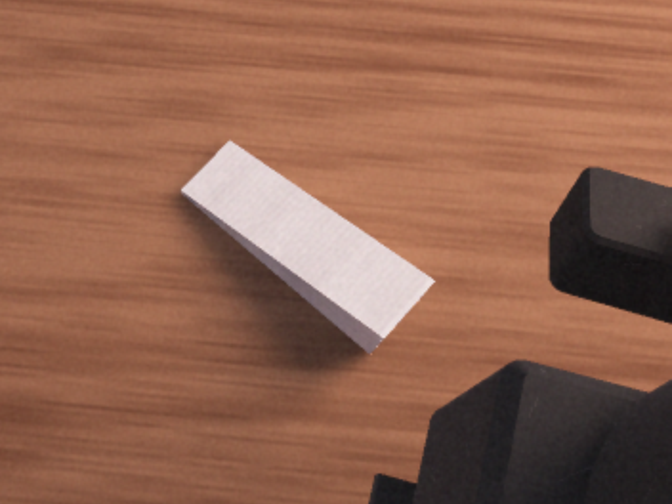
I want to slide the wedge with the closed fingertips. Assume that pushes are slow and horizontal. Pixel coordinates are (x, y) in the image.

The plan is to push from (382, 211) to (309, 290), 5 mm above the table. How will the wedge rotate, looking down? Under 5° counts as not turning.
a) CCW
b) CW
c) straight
b
